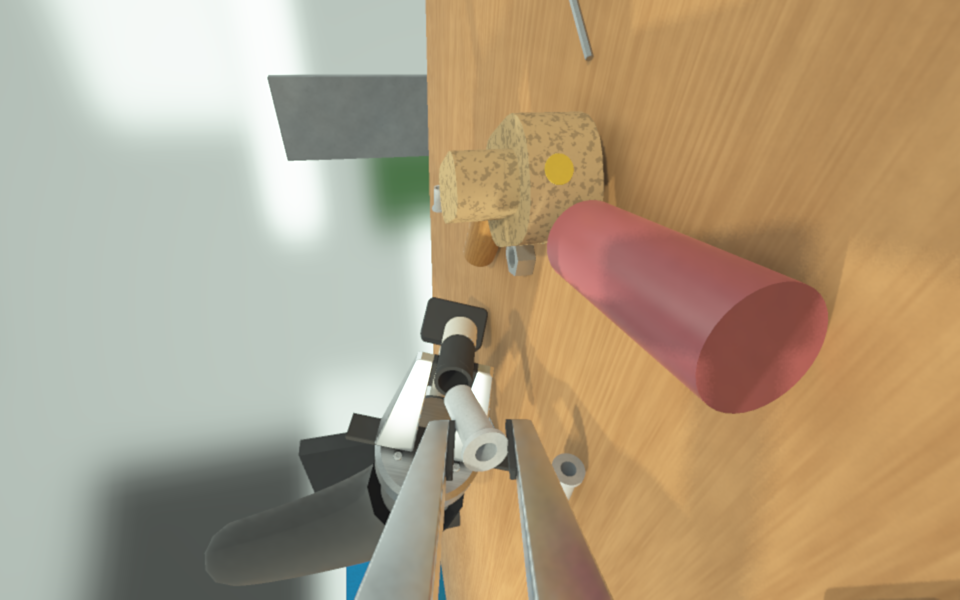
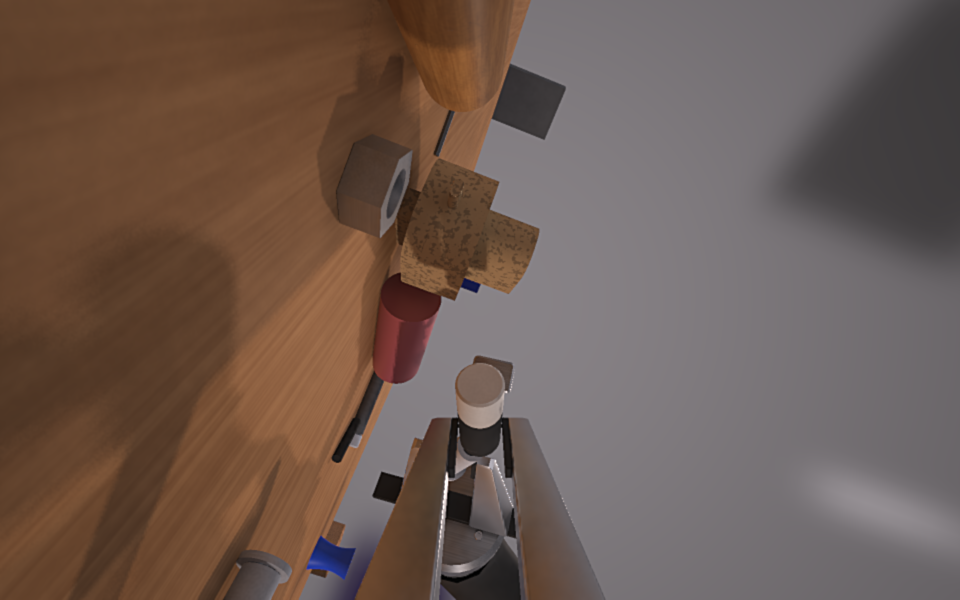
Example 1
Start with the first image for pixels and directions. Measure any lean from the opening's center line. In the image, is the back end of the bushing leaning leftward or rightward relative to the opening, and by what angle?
Rightward, 21°
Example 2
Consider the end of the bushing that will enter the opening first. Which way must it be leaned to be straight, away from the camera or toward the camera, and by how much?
Toward the camera, 6°
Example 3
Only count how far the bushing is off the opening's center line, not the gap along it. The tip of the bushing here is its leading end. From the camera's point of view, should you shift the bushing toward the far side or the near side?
The near side
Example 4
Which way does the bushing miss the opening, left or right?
right
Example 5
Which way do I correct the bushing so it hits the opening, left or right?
left
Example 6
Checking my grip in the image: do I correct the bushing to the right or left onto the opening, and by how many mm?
Left, 3.0 mm
